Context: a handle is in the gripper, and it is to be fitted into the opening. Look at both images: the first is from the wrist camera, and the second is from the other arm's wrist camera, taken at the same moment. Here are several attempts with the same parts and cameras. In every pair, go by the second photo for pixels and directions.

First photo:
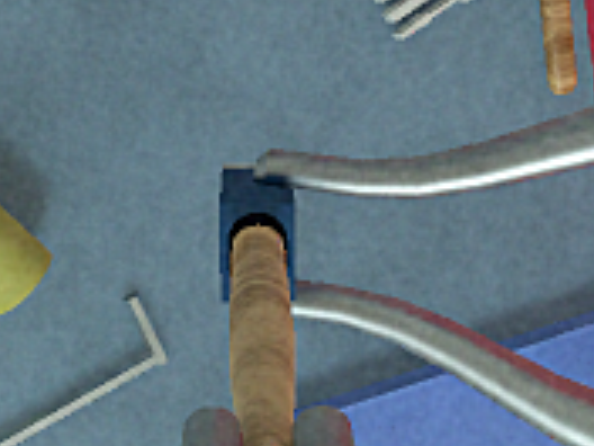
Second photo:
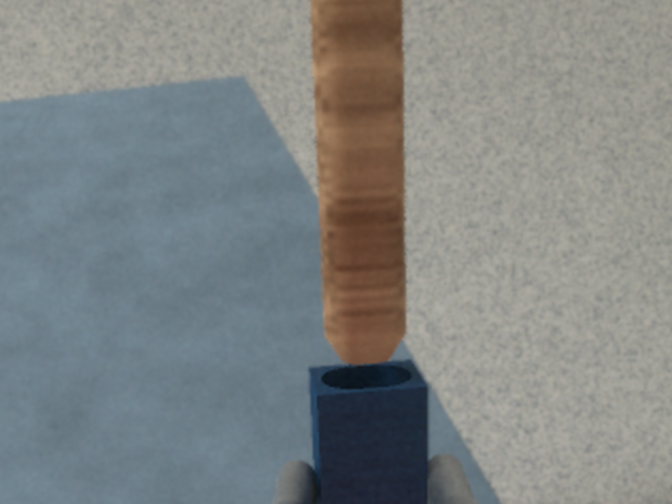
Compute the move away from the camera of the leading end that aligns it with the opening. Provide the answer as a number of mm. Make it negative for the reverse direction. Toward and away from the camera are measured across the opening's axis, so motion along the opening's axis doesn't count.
0.0
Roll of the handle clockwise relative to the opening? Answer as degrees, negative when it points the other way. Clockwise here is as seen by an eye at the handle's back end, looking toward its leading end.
0
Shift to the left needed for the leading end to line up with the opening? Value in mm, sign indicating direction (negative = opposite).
0.0
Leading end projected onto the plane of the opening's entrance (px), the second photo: (366, 376)
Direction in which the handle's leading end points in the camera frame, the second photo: [0.04, 0.94, 0.34]

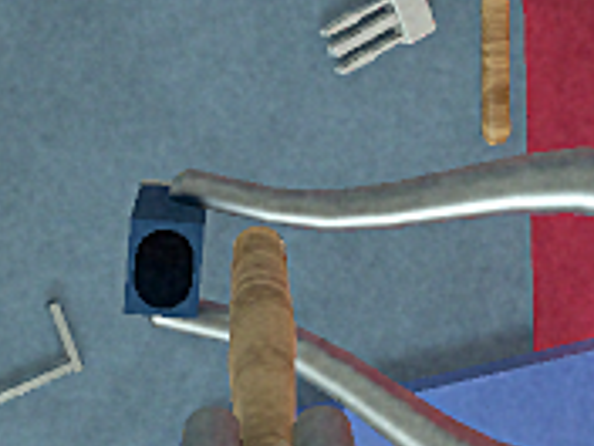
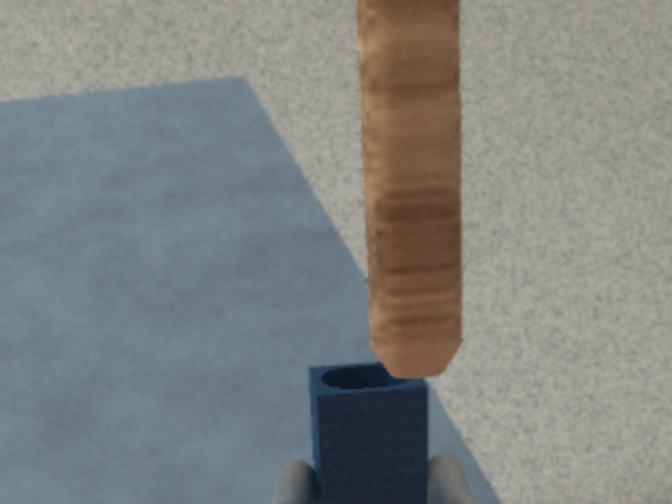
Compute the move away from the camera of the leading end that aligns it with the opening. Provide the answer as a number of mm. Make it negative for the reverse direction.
14.1
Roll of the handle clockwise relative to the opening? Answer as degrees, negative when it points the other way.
-1
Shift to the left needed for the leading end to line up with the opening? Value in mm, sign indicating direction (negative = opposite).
7.2
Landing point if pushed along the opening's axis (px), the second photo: (417, 411)
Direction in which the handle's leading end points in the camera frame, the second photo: [0.06, 0.95, 0.32]

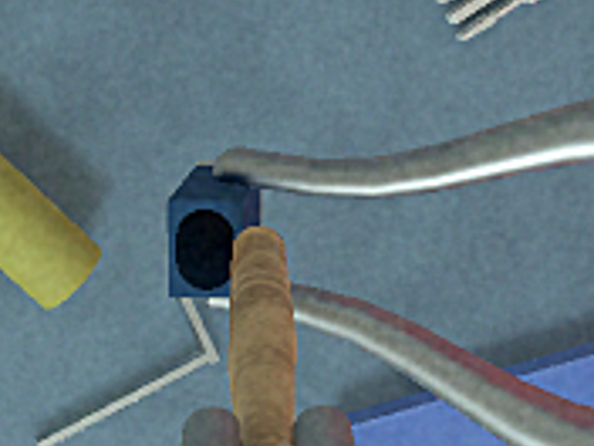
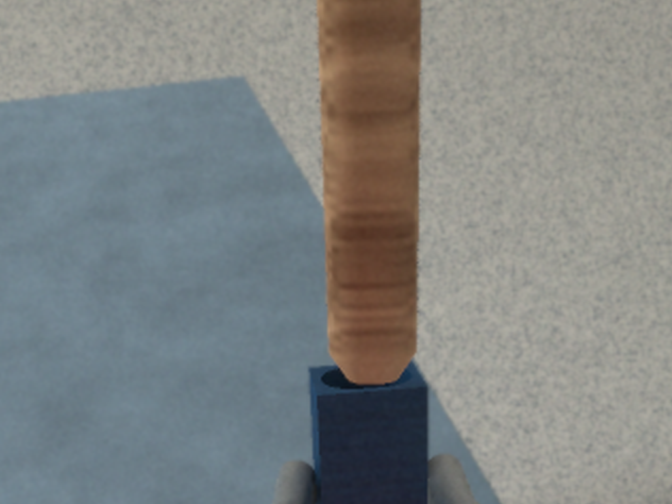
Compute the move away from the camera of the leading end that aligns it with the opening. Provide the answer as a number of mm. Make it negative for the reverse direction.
8.9
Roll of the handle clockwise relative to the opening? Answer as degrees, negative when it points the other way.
5
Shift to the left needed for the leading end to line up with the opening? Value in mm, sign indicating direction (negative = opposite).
1.0
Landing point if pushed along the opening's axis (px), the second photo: (373, 398)
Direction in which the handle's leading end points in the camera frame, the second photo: [0.03, 0.90, 0.43]

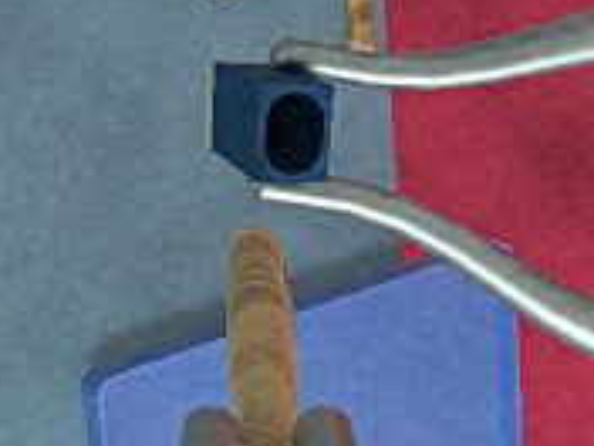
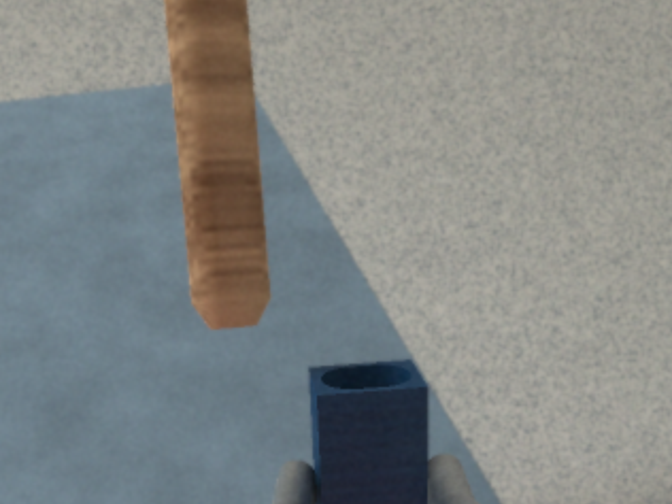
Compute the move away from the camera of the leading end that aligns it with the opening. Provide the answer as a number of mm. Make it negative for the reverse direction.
-5.4
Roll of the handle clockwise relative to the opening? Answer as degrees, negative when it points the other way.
-17
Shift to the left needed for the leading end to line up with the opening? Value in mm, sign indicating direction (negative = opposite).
-19.6
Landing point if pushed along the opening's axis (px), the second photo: (237, 371)
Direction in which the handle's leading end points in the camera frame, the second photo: [0.07, 0.99, 0.12]

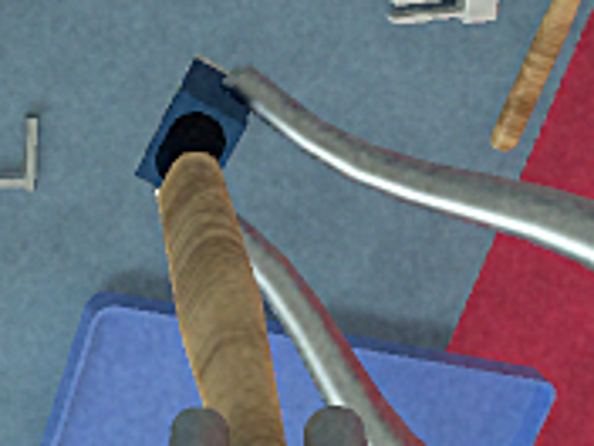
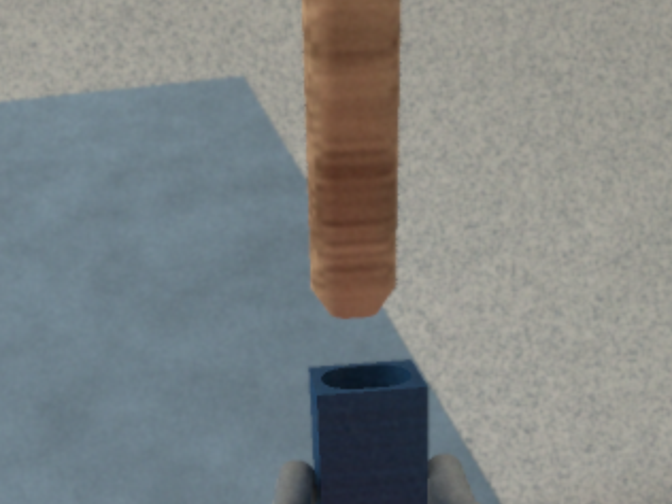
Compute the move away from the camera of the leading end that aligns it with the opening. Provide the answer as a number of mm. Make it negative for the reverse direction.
1.6
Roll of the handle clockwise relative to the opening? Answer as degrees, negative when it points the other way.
0
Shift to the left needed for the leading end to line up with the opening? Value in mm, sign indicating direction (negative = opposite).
-1.6
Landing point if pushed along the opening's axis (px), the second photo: (355, 380)
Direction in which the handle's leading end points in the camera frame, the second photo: [0.02, 0.87, 0.49]

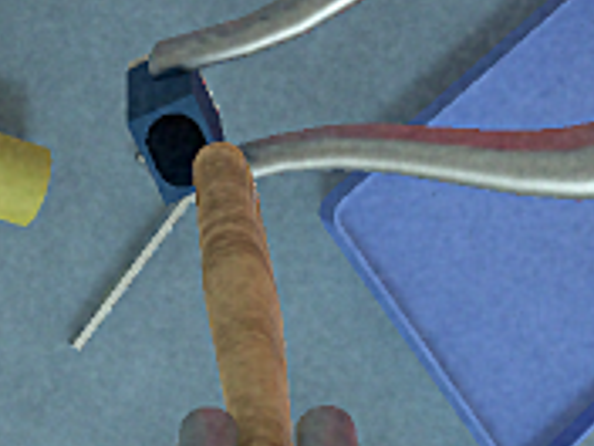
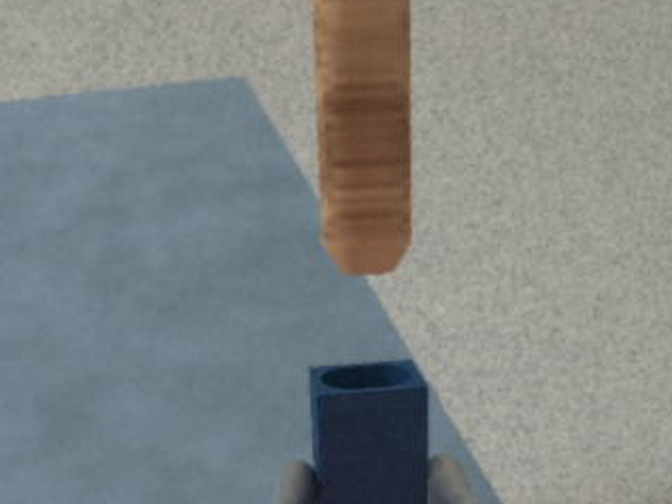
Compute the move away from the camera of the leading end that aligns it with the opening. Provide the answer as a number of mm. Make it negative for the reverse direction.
7.0
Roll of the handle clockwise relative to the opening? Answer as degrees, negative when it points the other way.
2
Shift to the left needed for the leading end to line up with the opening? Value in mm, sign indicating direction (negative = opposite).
0.5
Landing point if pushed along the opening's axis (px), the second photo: (370, 393)
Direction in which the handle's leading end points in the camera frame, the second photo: [0.04, 0.94, 0.33]
